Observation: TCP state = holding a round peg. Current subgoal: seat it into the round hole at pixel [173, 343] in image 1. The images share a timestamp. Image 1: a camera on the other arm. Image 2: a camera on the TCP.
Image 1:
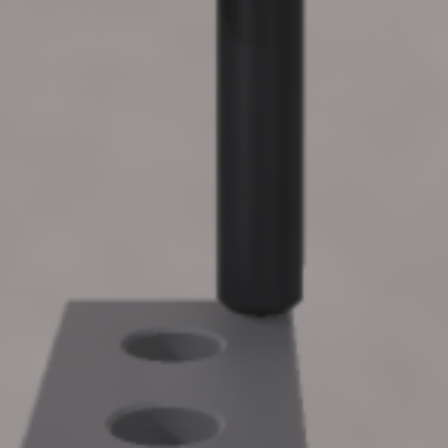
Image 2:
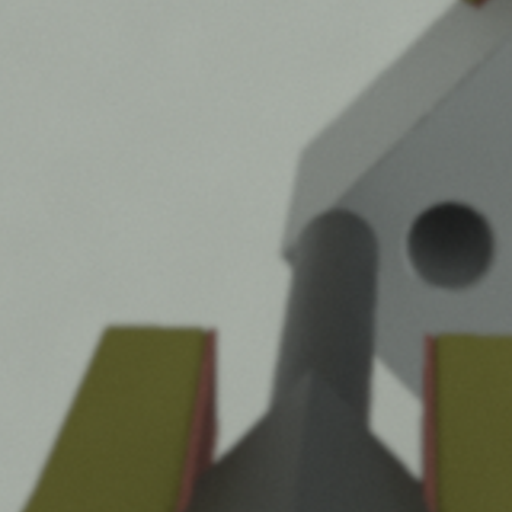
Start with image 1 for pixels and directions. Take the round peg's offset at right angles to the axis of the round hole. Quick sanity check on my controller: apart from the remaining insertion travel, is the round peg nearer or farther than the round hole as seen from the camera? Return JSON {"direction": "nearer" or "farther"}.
{"direction": "farther"}
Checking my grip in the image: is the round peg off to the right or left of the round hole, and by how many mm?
Right, 7.6 mm
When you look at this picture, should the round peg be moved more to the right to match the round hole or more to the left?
left
